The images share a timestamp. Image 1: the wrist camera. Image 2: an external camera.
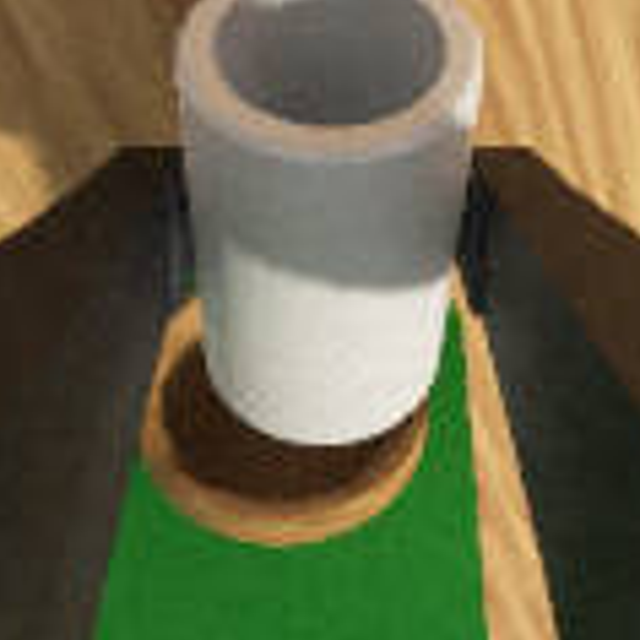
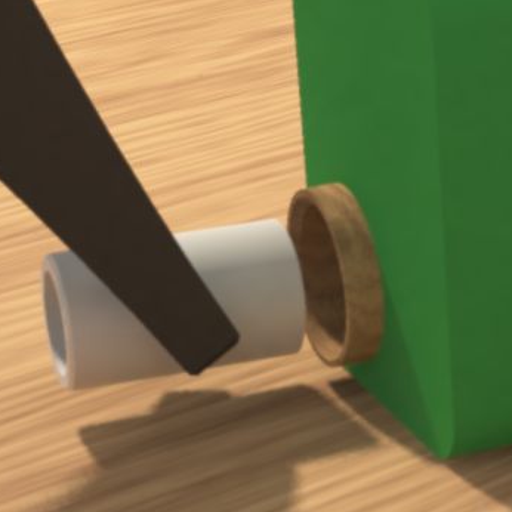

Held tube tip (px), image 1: (321, 342)
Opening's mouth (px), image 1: (279, 384)
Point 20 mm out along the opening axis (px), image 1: (275, 286)
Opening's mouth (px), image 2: (316, 278)
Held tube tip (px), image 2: (283, 286)
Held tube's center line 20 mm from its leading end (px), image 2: (191, 301)
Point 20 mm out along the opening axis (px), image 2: (224, 295)
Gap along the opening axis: 6 mm
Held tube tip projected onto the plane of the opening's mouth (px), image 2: (308, 282)
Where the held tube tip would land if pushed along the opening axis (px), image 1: (321, 368)
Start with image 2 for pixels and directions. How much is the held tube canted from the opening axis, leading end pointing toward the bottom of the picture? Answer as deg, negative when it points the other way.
1
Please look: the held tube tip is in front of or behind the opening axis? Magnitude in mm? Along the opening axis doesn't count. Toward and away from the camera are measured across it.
6 mm behind
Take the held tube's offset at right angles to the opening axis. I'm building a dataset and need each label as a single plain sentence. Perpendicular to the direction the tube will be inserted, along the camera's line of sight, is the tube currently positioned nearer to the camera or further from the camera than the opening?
It is positioned further from the camera.
